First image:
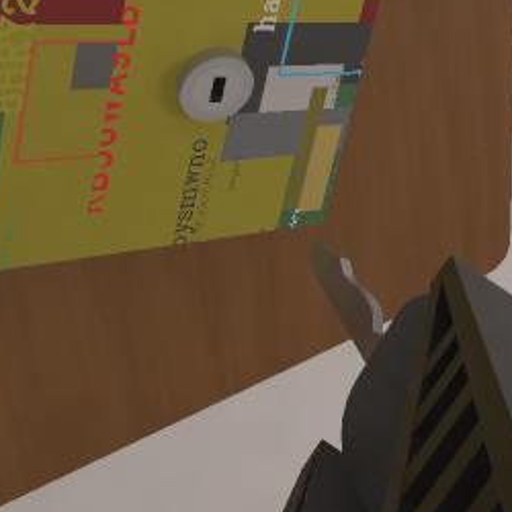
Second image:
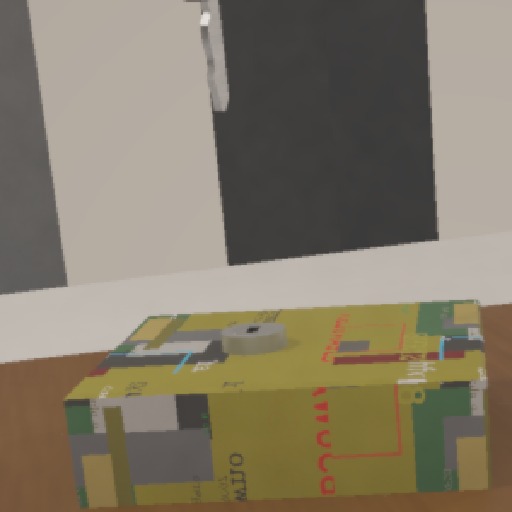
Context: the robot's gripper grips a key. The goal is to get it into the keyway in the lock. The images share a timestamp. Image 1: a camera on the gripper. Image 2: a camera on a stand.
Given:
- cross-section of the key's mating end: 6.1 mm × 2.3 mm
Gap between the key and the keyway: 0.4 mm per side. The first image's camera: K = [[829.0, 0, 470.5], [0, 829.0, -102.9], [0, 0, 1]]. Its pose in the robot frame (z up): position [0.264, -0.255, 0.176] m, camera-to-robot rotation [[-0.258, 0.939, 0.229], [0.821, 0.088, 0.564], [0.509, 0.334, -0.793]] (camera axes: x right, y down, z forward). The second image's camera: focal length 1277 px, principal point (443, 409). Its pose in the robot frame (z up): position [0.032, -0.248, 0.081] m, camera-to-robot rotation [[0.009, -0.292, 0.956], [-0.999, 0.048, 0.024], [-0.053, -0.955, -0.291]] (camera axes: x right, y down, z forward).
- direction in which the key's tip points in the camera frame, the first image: [-0.52, -0.28, 0.80]

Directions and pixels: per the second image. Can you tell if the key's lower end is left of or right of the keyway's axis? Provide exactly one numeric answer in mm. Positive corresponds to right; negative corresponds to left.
-2.9

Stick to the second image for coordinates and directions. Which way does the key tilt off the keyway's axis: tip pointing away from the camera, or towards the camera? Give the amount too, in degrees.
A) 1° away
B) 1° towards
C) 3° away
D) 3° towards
C
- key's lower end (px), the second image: (220, 110)
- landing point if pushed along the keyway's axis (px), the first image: (230, 82)

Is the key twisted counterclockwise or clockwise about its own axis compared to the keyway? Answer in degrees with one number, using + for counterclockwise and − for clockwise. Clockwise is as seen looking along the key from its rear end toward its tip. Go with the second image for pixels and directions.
-23
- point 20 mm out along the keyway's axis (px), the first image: (242, 137)

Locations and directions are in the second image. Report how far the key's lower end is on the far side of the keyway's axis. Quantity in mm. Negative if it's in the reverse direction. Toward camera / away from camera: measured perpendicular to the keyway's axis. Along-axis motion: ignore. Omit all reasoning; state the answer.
-1.4

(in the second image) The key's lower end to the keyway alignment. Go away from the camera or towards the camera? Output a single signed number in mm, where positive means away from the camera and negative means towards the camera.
+1.4
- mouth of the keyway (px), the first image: (217, 89)
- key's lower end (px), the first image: (318, 243)
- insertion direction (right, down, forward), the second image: [0.05, 0.96, 0.29]
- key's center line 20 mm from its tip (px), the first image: (364, 319)
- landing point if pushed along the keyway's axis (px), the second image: (242, 331)
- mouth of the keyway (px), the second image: (253, 329)
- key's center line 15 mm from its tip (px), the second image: (213, 50)

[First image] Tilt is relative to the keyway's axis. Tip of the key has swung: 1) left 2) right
1

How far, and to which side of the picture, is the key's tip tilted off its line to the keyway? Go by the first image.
2° to the left
